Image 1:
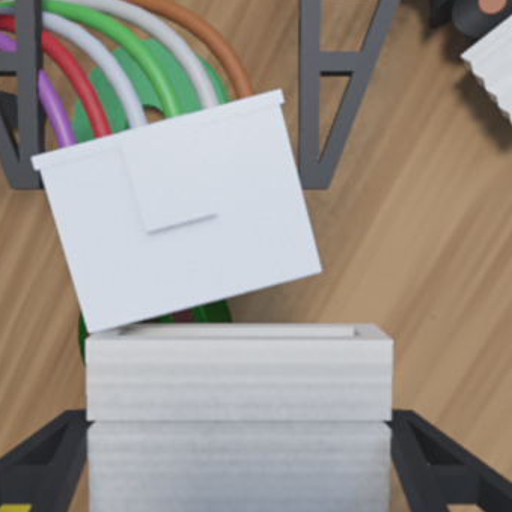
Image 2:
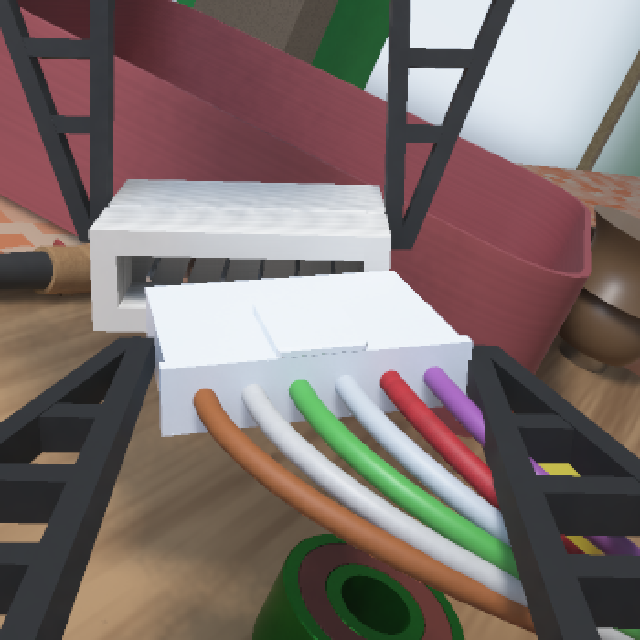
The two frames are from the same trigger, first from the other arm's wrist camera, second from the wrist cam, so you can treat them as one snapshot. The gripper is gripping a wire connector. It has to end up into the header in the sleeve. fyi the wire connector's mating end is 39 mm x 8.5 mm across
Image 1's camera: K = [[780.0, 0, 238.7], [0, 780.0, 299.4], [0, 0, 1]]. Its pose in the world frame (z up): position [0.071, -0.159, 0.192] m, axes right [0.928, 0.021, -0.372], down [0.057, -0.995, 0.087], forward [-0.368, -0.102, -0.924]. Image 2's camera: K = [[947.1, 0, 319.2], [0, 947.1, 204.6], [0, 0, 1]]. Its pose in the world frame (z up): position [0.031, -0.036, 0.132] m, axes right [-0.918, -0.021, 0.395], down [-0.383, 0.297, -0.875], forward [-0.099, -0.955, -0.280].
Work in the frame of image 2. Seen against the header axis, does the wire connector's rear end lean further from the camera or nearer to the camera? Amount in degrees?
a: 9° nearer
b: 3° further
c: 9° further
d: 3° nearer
d
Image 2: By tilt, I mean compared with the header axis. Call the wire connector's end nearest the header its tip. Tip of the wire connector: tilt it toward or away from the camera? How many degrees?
Toward, 3°
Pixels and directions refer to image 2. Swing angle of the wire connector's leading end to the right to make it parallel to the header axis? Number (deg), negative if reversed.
15
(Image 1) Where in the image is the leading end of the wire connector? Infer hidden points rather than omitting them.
[206, 300]
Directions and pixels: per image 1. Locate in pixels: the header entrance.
[239, 331]
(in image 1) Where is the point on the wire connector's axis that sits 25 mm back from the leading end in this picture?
[165, 153]
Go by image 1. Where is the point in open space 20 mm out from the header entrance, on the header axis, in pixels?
[239, 210]
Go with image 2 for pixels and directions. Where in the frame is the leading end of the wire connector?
[273, 303]
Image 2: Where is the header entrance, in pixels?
[240, 284]
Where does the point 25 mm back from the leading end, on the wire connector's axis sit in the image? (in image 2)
[313, 372]
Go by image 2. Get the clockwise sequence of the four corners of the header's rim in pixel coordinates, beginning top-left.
[116, 255], [364, 261], [361, 313], [118, 307]
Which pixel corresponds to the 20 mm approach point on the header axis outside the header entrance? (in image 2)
[228, 336]
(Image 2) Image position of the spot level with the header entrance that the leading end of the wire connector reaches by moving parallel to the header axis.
[274, 291]
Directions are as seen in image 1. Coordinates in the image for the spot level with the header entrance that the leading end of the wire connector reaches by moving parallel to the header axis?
[206, 330]
